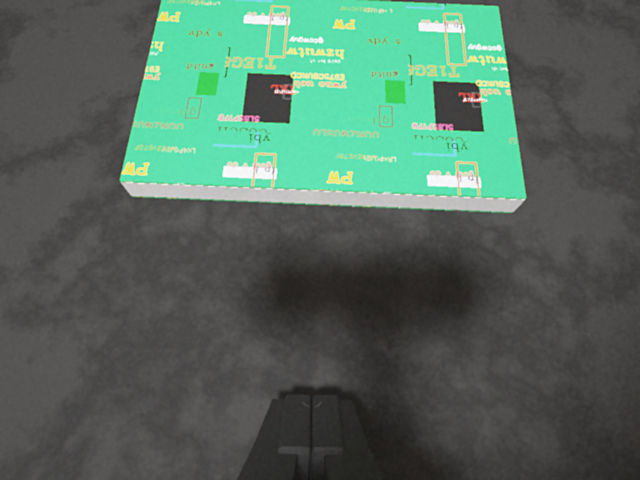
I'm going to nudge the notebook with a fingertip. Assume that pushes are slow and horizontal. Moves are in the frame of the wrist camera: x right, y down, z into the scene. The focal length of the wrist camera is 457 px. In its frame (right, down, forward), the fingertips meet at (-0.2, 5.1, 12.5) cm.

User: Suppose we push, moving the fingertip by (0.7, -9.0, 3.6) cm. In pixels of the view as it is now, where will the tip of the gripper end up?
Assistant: (333, 129)

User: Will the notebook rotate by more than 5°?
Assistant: No

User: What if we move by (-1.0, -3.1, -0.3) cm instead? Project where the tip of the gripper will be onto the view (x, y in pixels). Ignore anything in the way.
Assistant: (274, 312)

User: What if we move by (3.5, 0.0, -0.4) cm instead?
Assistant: (443, 432)

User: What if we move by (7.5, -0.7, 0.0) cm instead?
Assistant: (584, 400)
